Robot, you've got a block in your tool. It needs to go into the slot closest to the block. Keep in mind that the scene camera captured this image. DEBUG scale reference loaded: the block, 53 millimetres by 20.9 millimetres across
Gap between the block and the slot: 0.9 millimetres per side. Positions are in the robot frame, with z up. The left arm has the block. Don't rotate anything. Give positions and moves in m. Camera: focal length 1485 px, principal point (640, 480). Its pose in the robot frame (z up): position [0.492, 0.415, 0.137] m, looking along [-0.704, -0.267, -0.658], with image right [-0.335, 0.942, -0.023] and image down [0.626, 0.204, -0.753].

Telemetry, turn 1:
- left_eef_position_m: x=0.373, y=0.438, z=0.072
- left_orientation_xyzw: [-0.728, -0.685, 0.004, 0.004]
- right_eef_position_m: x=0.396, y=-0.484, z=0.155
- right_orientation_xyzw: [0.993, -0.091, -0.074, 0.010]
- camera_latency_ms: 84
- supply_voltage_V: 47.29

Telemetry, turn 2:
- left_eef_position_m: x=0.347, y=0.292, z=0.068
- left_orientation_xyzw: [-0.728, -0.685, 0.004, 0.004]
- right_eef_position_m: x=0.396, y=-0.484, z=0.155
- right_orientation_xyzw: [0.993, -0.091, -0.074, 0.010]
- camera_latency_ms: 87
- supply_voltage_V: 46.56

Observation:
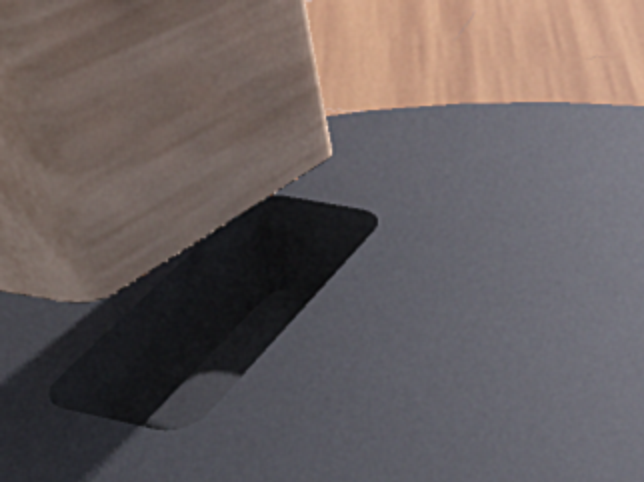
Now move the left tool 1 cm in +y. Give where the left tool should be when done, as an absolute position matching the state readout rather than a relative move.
x=0.347, y=0.302, z=0.068
